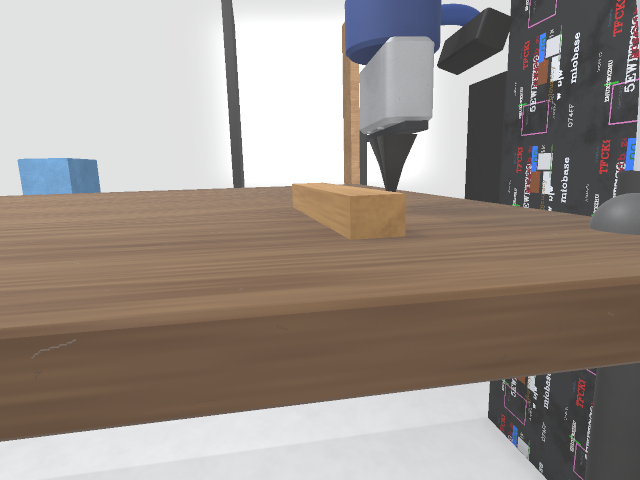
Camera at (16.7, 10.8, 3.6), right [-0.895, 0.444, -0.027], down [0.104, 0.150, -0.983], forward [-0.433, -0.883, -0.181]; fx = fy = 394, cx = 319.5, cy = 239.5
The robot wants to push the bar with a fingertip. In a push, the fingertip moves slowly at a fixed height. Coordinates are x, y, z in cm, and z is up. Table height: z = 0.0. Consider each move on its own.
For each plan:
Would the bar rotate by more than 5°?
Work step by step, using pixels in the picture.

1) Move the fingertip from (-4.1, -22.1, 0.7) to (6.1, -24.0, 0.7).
Center of mass: (332, 202)
Path: (362, 196) to (255, 201)
Looking along the push, its line passes 8.8 cm right of the center of mass.
Pushing on the right turns it counterclockwise.
Answer: Yes

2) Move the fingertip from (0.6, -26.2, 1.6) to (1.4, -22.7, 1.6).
Center of mass: (332, 202)
Path: (300, 188) to (307, 190)
The line of the push goes through the center of mass.
That leaves almost no lever to turn it.
Answer: No
